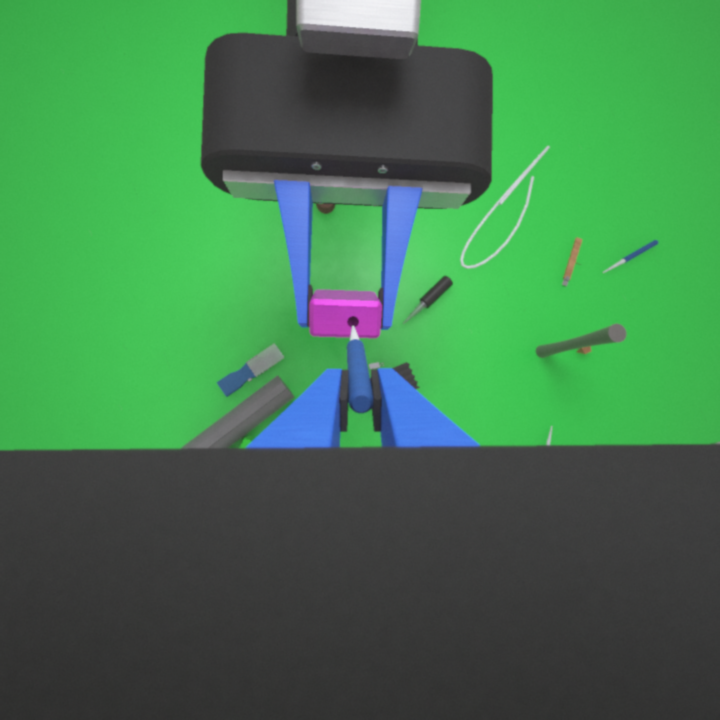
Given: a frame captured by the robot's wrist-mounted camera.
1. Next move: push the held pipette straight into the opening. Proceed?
Yes. It's lined up and straight, so slide it straight in.
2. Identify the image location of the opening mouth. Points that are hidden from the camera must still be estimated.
x=353, y=321
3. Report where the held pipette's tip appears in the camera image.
x=353, y=327
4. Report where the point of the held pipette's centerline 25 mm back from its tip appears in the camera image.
x=354, y=341
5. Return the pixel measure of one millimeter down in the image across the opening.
1.9
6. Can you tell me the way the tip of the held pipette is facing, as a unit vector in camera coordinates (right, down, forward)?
[-0.04, -0.33, 0.94]
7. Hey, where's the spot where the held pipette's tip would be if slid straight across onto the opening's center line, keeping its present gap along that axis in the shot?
x=353, y=327
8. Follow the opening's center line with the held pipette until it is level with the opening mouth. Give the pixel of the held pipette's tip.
x=352, y=321
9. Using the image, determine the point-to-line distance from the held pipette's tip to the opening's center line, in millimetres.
0.3
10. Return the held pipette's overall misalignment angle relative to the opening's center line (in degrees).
0
